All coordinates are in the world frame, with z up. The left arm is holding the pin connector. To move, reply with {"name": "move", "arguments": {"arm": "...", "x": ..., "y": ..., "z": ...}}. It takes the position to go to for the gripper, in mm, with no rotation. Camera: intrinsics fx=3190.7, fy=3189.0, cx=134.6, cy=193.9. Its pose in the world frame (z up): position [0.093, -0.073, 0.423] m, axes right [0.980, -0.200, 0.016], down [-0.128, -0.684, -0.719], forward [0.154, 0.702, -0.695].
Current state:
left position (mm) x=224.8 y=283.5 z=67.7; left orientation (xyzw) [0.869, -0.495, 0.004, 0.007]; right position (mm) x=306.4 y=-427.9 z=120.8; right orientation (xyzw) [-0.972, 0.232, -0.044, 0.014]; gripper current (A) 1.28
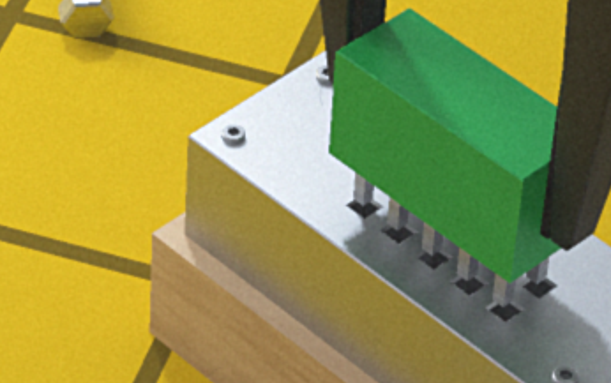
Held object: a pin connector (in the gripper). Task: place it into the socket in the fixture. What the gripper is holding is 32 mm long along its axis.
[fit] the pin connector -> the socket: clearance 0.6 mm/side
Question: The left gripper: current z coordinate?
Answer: 67.7 mm
